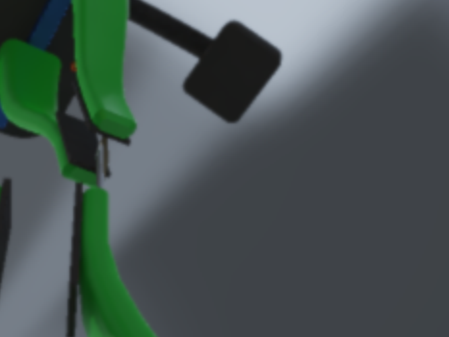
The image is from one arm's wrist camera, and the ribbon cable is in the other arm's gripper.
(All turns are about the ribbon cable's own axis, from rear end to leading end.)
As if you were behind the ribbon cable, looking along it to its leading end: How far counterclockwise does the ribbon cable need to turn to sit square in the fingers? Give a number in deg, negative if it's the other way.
31
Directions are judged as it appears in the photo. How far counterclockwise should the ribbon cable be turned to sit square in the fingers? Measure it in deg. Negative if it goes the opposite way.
-31
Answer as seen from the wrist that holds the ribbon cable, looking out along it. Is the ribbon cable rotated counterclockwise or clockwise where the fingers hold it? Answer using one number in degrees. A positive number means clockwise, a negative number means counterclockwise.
31
